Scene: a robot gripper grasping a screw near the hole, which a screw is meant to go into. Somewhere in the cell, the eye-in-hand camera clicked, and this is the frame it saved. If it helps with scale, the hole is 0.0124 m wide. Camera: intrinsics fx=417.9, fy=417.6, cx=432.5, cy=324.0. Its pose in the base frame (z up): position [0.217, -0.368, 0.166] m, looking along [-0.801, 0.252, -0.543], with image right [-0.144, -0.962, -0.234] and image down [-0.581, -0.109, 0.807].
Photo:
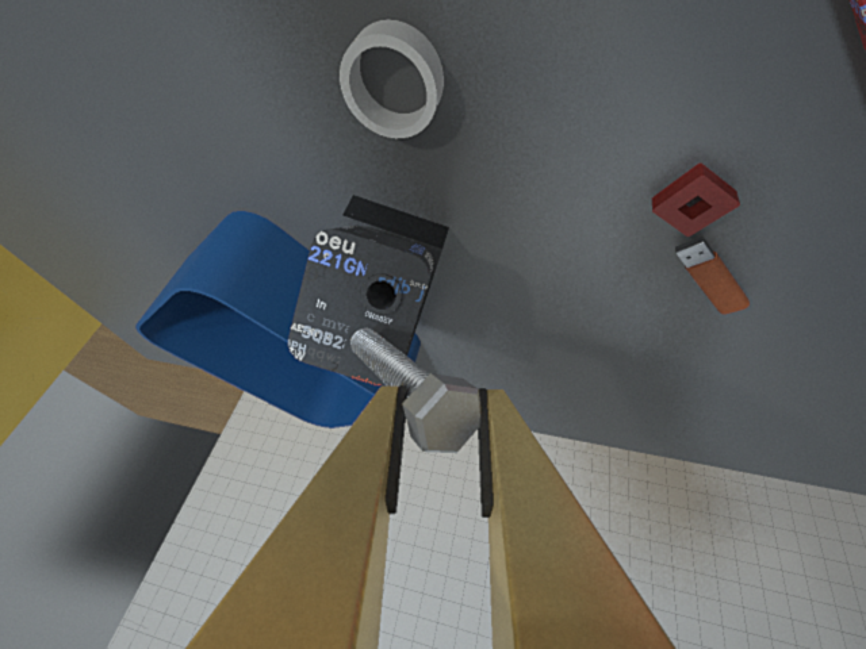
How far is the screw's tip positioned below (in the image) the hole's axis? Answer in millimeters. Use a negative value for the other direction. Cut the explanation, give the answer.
17.7
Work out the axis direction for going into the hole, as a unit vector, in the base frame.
[-0.63, 0.24, -0.74]
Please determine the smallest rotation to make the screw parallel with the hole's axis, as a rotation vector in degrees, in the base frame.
[-22, 0, 19]
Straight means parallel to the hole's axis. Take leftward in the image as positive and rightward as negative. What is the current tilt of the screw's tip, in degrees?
29°
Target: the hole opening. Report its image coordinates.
(381, 295)
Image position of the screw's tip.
(364, 341)
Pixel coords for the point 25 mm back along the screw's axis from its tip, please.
(386, 361)
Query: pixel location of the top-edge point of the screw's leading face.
(363, 328)
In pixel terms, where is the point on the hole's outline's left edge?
(366, 295)
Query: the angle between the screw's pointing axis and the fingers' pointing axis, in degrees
40
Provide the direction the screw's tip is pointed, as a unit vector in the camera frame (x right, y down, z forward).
[-0.45, -0.25, 0.86]
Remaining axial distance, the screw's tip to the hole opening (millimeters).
Unclear from nearly end-on: roughly 1 to 20 mm. A look from the side would settle it.
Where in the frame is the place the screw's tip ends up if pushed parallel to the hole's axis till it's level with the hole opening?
(367, 336)
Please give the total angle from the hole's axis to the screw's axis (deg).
29
